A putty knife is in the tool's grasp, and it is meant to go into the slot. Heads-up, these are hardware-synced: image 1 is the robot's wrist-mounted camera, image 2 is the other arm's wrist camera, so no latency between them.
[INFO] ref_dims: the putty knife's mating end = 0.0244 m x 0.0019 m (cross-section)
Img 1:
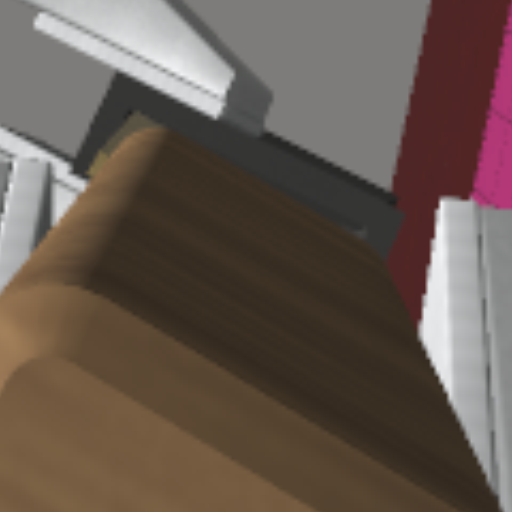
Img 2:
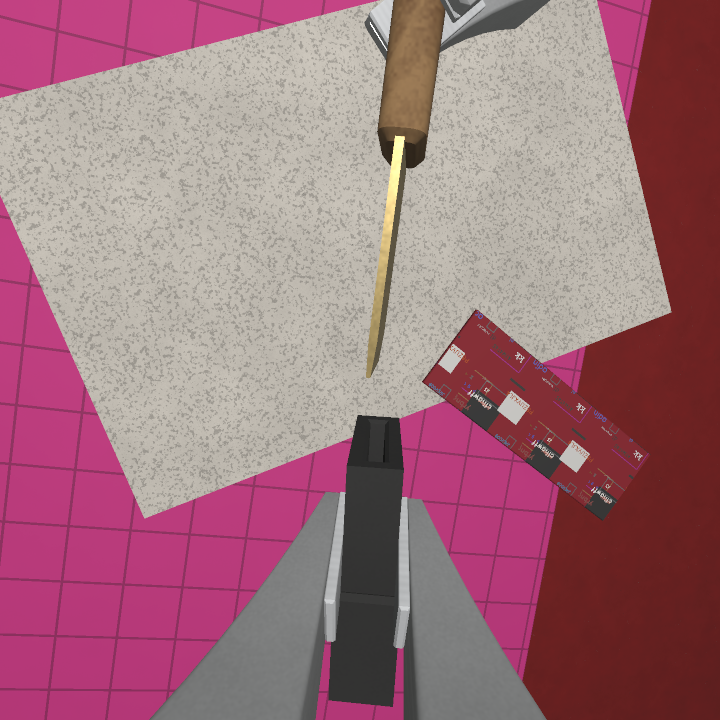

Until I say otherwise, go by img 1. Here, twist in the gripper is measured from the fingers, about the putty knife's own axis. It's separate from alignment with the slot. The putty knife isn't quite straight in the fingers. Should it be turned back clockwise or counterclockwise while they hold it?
It should be turned back counterclockwise, 24 degrees.
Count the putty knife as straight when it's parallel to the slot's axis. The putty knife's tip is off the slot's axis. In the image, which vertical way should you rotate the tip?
Down
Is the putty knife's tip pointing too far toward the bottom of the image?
No
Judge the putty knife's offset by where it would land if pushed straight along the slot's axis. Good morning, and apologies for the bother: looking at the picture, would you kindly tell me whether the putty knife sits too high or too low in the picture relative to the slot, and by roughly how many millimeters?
Too high, by 2.0 mm
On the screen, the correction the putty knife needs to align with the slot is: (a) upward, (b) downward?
(b) downward
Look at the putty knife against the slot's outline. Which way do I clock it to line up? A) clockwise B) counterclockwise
B
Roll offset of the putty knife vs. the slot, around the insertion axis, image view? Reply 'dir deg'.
cw 3
